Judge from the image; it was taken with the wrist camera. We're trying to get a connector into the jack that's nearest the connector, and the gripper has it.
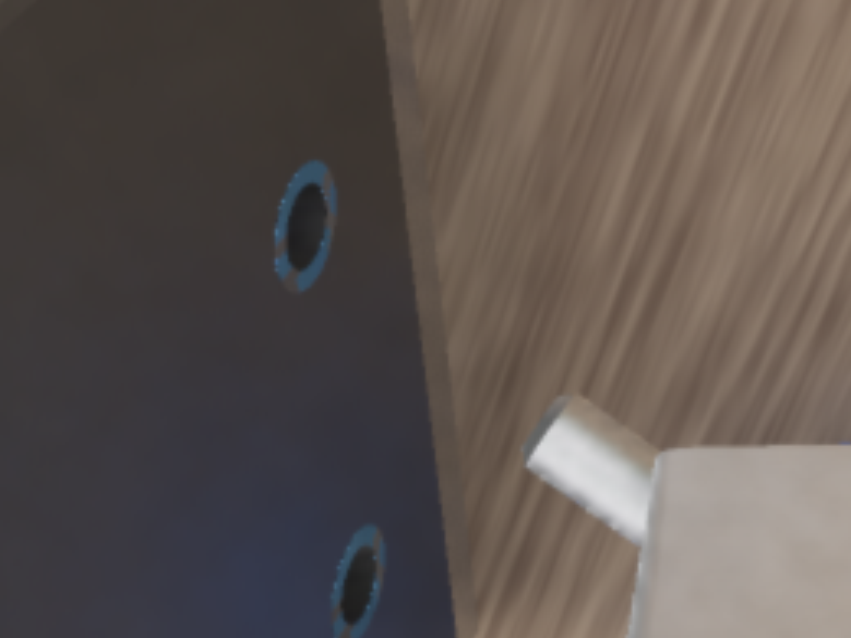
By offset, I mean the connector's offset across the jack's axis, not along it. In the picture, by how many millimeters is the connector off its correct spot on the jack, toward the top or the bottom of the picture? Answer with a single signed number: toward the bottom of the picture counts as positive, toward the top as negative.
+9.8 mm
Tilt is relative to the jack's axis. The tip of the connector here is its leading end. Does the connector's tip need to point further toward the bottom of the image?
Yes
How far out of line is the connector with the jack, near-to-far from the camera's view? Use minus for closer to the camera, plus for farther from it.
-4.7 mm
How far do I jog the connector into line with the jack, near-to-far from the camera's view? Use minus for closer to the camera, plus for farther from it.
+4.7 mm
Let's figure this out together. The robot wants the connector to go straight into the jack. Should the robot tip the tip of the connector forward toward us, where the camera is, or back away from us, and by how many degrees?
Back away from us, 15 degrees.
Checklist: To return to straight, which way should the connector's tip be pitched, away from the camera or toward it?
The tip should be pitched 15° away from the camera.
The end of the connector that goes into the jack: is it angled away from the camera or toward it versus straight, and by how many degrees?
Toward the camera, 15°
